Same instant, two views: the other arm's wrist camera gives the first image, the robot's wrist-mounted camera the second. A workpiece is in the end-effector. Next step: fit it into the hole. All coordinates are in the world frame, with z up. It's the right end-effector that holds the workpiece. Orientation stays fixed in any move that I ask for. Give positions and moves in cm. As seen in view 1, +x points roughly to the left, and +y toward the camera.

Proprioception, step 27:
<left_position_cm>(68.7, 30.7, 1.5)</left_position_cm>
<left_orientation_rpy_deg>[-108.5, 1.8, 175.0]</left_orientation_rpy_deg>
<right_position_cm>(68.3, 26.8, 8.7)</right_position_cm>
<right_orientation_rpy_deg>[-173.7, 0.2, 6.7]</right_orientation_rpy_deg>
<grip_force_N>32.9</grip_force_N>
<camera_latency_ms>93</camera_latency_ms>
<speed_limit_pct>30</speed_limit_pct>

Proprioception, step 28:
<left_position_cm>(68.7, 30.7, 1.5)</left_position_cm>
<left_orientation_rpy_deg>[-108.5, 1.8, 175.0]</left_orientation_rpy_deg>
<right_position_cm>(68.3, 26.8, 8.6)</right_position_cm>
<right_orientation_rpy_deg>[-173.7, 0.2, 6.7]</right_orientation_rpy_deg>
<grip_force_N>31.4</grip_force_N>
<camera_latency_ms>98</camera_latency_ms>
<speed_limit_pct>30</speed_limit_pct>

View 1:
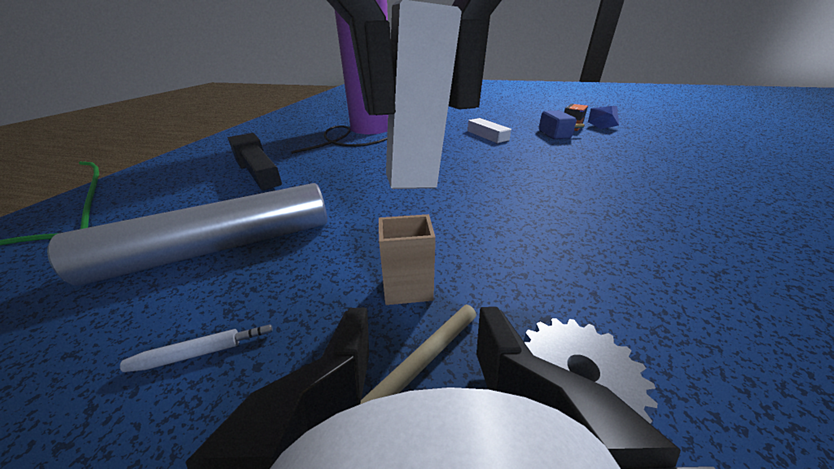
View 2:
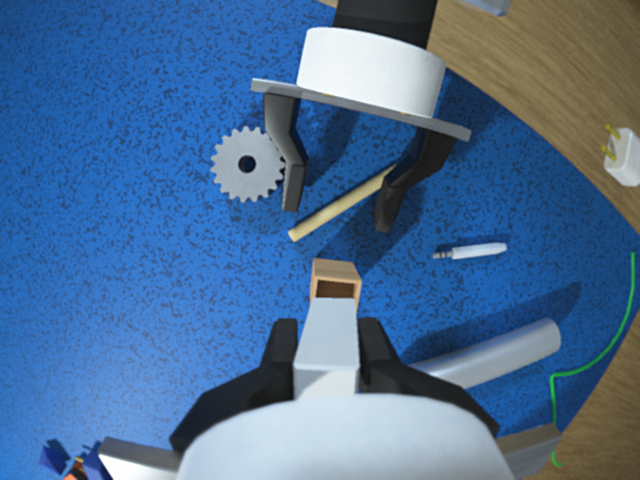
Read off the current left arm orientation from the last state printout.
[-108.5, 1.8, 175.0]
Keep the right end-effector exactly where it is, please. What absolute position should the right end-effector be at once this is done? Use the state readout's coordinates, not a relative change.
(68.3, 26.8, 8.6)
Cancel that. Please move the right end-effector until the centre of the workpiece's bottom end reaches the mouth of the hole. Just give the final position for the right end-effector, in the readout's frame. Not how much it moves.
(68.6, 26.8, 6.5)
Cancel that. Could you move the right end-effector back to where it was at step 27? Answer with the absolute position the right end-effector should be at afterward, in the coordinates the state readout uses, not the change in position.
(68.3, 26.8, 8.7)
